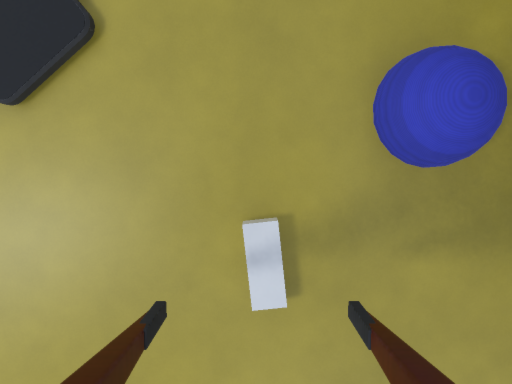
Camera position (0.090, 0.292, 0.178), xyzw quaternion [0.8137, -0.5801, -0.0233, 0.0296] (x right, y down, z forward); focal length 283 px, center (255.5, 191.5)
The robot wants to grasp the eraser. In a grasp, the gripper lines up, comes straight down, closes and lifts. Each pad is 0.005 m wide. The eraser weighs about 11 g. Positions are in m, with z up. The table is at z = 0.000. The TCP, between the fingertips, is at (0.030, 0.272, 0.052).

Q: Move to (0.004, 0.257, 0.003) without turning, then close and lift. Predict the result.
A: The fingers miss it, and close on air.
